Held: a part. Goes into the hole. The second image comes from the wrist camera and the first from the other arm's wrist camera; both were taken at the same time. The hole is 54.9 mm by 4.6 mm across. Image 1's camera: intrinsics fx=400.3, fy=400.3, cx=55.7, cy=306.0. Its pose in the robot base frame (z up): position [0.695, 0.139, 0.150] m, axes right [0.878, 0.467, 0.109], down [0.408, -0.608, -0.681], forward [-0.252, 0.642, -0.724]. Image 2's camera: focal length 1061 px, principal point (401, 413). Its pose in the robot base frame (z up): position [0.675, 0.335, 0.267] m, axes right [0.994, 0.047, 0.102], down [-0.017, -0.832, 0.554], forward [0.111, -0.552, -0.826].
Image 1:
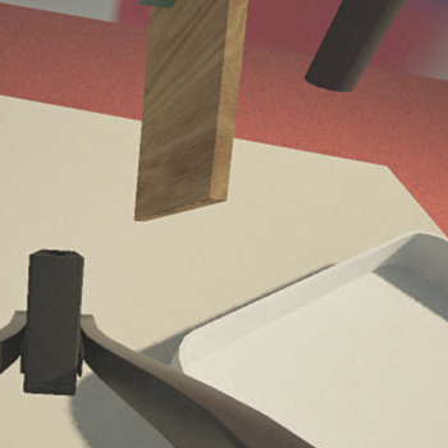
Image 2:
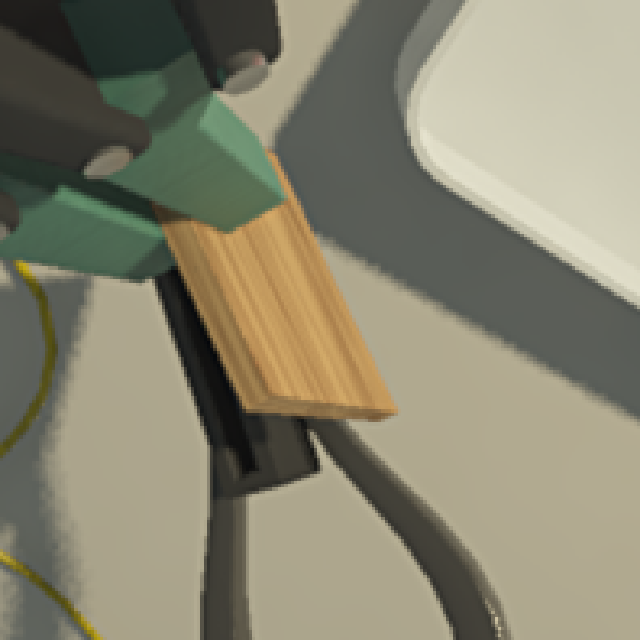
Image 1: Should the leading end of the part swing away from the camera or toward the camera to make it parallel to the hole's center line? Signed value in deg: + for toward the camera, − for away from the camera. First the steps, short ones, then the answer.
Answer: If it were straight, the part would be seen about 94° from end-on
It's seen about 97° from end-on
Its rear end leans 97 - 94 = 3° away from the camera, so its leading end points toward the camera
Answer: -3

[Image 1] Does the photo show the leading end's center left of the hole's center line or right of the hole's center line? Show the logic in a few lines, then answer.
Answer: Leading end at (169, 213), hole at (57, 252)
Gap along the axis ≈ 12.8 mm
Pushed straight in, it lands at (165, 258)
Its miss has a component of 107.4 px right
Scale that way ≈ 3.45 px/mm
Offset = 107.4 / 3.45 = 31.1 mm
Answer: Right

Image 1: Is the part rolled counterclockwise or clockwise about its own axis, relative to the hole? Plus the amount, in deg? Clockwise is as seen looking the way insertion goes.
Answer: 7° counterclockwise
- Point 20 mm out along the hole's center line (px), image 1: (61, 181)
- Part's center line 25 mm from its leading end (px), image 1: (177, 122)
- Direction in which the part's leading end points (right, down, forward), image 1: [-0.06, 0.99, 0.12]
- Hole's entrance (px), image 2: (204, 346)
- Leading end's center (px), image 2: (326, 287)
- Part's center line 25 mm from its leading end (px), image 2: (283, 265)
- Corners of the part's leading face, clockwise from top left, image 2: (257, 166), (275, 156), (399, 412), (379, 422)
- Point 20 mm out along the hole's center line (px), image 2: (162, 341)
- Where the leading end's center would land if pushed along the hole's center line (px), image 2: (344, 294)

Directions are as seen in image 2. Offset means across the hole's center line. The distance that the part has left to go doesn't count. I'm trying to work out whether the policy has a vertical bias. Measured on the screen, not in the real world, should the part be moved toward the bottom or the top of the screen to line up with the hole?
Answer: Bottom

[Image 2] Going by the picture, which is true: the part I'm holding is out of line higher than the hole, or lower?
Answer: higher
